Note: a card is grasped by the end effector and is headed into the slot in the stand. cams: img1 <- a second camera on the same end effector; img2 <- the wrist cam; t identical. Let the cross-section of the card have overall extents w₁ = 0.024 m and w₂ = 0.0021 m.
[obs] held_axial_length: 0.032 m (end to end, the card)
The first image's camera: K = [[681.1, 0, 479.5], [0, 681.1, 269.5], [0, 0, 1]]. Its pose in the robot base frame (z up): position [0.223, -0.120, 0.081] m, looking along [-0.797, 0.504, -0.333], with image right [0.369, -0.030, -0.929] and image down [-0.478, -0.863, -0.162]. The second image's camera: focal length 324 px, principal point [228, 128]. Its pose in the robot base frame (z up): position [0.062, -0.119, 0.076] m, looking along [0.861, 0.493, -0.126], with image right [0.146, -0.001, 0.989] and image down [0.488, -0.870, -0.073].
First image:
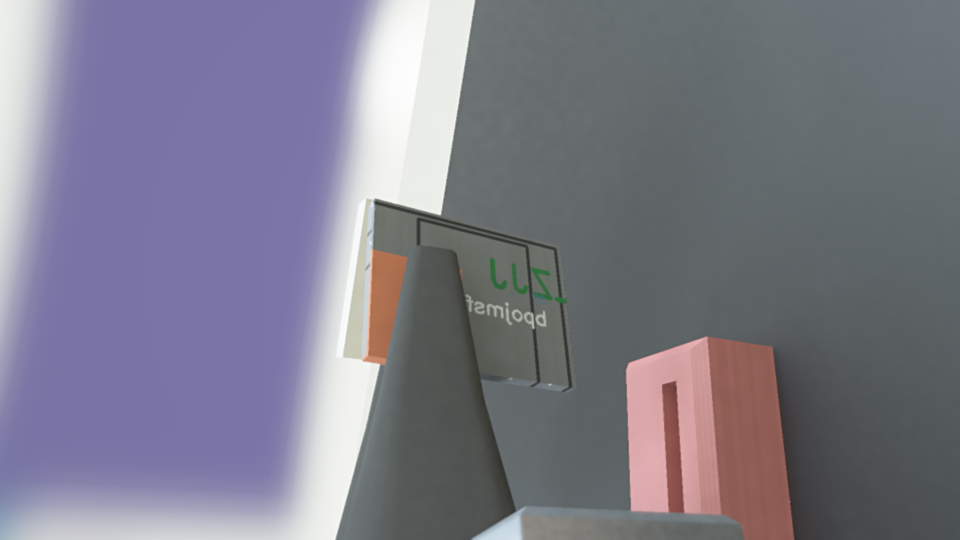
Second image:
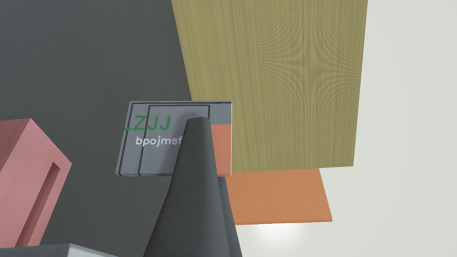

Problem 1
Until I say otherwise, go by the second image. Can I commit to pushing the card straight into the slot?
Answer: No. Tilt the card's back end 3.5 degrees toward the top of the picture and 5.6 degrees toward the viewer, pivoting on its leading end. Roll it 10.3 degrees clockwise, as seen from its back end. Shift the card 1.8 cm toward the bottom of the picture and 1.2 cm toward the viewer. Then push it straight in.
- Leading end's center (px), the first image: [565, 316]
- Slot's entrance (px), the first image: [673, 466]
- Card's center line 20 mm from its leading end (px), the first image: [448, 291]
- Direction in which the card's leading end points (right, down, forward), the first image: [0.88, 0.20, 0.43]
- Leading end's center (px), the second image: [123, 136]
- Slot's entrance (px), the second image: [38, 206]
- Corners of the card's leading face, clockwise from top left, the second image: [129, 101], [131, 104], [117, 176], [114, 173]
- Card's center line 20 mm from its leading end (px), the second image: [190, 136]
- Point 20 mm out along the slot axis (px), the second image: [111, 202]
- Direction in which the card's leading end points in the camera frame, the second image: [-1.00, 0.00, 0.04]
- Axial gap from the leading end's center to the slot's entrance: 1.8 cm
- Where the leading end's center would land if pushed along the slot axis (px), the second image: [66, 140]
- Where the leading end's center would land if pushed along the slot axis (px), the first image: [664, 331]
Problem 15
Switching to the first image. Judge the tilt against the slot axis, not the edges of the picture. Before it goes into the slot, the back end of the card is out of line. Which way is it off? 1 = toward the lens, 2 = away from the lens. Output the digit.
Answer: 1
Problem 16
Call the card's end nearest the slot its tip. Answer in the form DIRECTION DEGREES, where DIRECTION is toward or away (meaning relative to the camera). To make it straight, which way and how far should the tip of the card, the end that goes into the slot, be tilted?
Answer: toward 6.3
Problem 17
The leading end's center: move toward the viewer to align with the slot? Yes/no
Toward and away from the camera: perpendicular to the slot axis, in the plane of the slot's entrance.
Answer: Yes
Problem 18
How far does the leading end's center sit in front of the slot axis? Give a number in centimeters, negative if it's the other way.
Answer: -0.5
